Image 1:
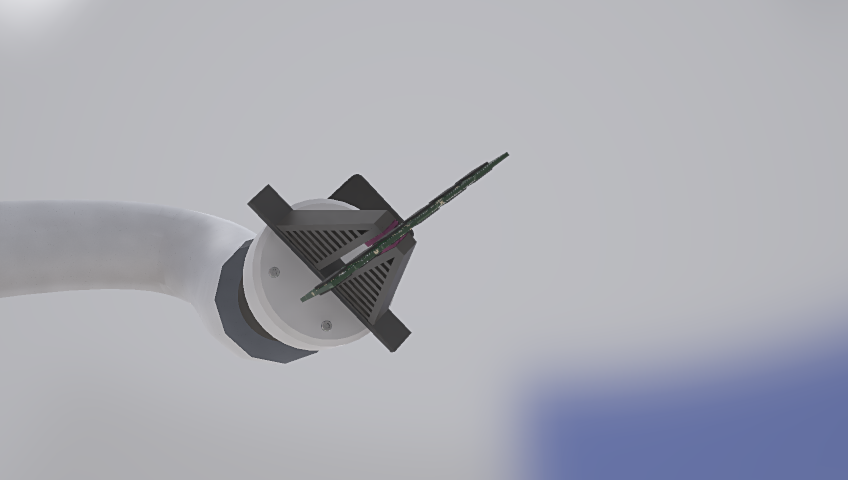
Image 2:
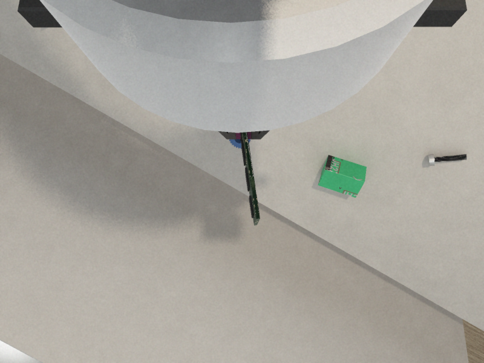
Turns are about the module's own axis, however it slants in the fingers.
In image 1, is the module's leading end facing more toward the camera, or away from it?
Toward
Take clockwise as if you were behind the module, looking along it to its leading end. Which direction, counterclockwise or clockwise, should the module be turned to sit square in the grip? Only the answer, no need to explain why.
Clockwise
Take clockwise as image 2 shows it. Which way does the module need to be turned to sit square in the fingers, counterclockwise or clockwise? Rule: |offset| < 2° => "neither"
Clockwise
